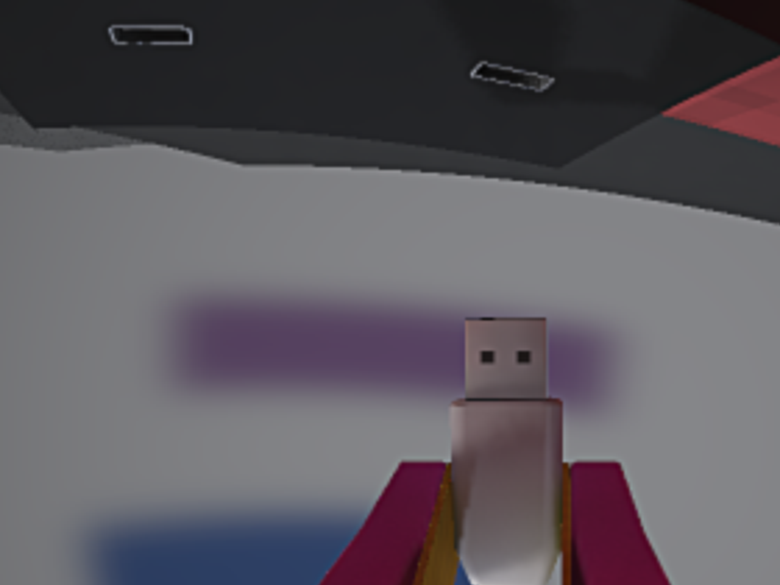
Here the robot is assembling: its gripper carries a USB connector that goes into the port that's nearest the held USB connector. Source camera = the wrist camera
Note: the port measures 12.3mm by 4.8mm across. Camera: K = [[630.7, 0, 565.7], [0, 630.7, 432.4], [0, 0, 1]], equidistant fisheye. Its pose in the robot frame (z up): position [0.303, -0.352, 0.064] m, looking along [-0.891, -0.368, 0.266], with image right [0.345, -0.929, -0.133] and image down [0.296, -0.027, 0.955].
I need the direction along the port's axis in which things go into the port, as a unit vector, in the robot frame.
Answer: [-0.19, 0.02, -0.98]

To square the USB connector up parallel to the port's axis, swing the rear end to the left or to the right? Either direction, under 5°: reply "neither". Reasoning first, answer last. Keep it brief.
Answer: Leading end at (506, 318)
30 mm back along its center line: (508, 517)
If it were straight, that would be at (499, 518)
The difference has a component of 9.3 px to the right
At about 6.55 px/mm, that's 9.3 / 6.55 = 1.4 mm
Its rear end leans asin(1.4 / 30) = 3° that way, so its leading end points to the left
Answer: neither

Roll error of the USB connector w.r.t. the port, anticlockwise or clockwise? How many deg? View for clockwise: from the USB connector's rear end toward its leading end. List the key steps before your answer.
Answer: Across its leading end, its midline runs from (466, 319) to (547, 318)
Matched to the port, that would run from (468, 318) to (543, 319)
So it's rolled about 27° anticlockwise
Answer: Anticlockwise, 27°

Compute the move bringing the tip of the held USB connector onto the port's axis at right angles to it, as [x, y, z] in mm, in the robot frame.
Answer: [-4.4, 0.3, 0.9]

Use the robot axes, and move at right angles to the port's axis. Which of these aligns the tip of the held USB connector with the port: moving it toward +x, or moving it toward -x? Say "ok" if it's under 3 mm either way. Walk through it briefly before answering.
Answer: Move to the right ≈ -1.5 mm, along [0.26, -0.96, -0.07]
Move away from the viewer ≈ 4.2 mm, along [-0.95, -0.26, 0.18]
x: -1.5 × 0.26 + 4.2 × -0.95 = -4.4 mm
Answer: -x

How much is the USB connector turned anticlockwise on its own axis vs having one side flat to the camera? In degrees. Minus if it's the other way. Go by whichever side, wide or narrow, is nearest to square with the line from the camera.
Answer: 5

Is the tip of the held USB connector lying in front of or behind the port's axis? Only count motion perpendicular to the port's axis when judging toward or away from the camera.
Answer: In front

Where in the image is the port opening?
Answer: (512, 76)

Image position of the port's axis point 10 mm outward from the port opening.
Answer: (508, 130)

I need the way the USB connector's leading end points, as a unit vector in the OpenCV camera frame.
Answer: [0.00, -0.99, -0.12]

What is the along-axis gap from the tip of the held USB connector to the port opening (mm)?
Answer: 41.3 mm

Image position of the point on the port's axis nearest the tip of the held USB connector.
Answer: (497, 320)

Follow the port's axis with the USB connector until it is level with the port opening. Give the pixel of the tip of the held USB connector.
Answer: (522, 66)
